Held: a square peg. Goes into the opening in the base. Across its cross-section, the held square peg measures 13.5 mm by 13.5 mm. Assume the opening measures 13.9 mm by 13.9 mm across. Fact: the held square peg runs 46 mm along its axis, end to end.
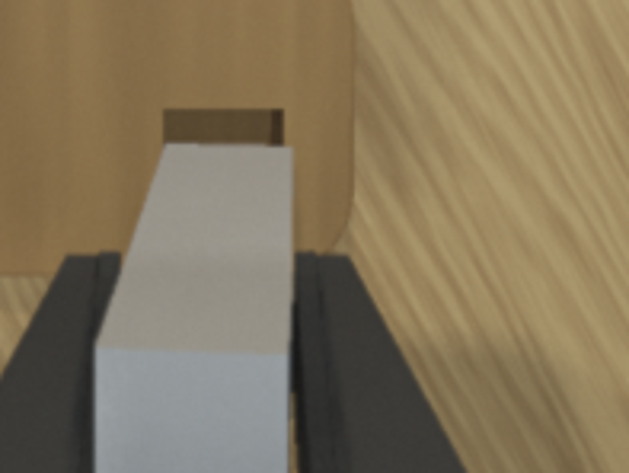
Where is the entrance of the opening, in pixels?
[223, 168]

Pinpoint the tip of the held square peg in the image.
[228, 208]

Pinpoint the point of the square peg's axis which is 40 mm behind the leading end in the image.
[197, 405]

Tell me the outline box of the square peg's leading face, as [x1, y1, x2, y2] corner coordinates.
[165, 143, 292, 273]

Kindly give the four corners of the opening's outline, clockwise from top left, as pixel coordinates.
[162, 108], [284, 108], [283, 228], [162, 229]

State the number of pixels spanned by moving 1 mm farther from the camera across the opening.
8.7

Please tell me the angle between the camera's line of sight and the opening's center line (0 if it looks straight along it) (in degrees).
19.2°

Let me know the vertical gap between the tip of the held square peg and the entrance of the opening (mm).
9.3 mm

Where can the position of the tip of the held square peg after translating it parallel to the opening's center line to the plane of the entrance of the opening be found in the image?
[224, 177]

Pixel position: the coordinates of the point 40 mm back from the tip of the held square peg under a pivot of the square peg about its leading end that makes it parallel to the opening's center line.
[257, 409]

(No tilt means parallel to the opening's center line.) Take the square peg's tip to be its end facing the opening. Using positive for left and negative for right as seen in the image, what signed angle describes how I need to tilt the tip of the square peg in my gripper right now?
6.3°

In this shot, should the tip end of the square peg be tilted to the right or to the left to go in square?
It should be tilted to the left.

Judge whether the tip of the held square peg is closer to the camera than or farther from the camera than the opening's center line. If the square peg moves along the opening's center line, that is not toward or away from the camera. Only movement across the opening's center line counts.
farther

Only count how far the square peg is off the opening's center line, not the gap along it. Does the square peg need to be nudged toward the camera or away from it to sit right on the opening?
Toward it

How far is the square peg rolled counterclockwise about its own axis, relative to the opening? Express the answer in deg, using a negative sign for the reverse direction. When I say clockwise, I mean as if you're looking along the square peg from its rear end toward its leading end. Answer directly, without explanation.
+0.3

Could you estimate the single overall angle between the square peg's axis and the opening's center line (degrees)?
6.4°
